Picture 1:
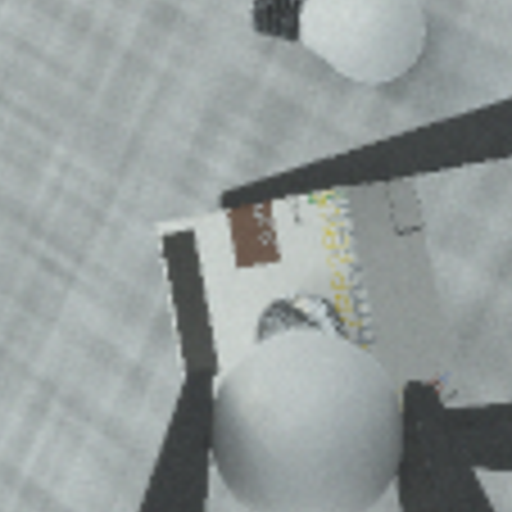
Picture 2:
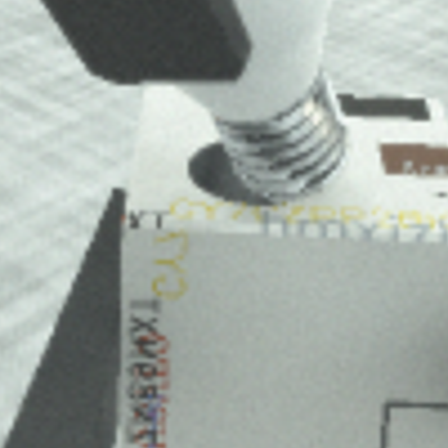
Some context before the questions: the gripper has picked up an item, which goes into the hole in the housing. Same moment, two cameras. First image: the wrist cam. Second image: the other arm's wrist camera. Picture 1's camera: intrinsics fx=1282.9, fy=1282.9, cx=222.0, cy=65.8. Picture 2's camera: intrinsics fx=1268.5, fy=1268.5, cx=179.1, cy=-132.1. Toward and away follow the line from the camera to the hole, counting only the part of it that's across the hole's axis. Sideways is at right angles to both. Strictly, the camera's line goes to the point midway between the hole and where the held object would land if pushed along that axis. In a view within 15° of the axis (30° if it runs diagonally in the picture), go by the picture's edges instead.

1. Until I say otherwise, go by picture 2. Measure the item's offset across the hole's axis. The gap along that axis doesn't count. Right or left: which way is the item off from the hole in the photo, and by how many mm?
Right, 4.0 mm

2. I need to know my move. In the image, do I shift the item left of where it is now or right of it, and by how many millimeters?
Left of it, 4.0 mm

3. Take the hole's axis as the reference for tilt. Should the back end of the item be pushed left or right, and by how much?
Right, 19°

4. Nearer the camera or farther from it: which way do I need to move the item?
Farther from it.

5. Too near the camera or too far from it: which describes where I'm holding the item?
Too near the camera.

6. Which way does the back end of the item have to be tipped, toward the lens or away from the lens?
Away from the lens

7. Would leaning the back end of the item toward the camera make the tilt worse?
Yes

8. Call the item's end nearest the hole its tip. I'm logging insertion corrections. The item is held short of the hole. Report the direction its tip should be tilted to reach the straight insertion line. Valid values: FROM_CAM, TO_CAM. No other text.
TO_CAM
